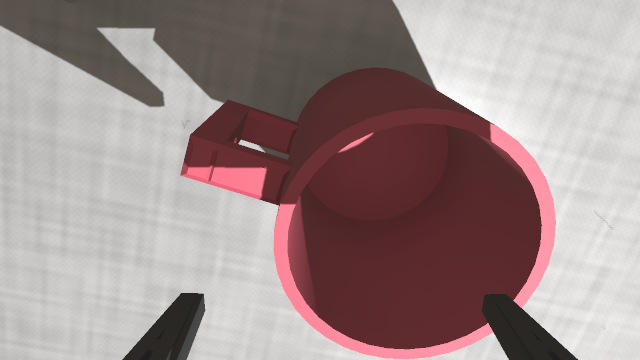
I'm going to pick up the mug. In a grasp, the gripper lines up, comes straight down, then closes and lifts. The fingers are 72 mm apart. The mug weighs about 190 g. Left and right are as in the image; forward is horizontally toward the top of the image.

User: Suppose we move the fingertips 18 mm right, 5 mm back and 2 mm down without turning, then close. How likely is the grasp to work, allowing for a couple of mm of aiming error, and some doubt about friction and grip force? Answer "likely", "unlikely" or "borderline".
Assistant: borderline
